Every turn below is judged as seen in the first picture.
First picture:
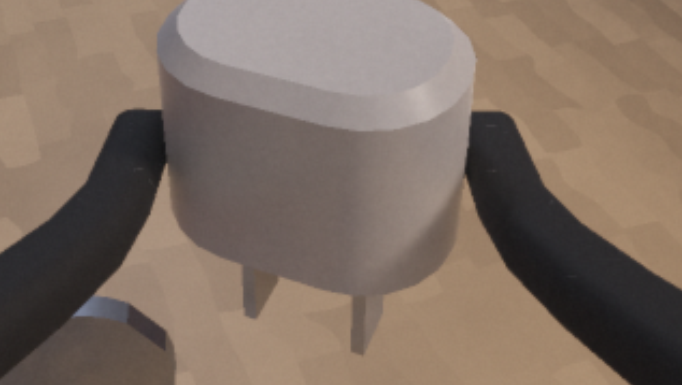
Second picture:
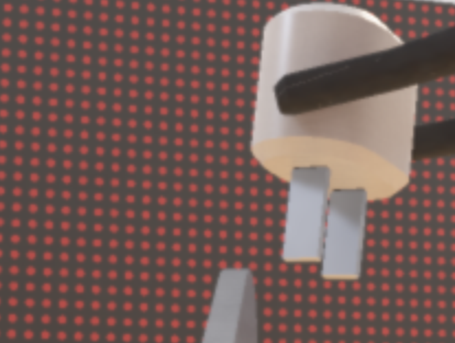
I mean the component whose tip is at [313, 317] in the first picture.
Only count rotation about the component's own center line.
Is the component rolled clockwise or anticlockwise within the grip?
Clockwise

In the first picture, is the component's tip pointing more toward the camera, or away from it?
Away

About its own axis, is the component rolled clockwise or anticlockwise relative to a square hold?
Clockwise
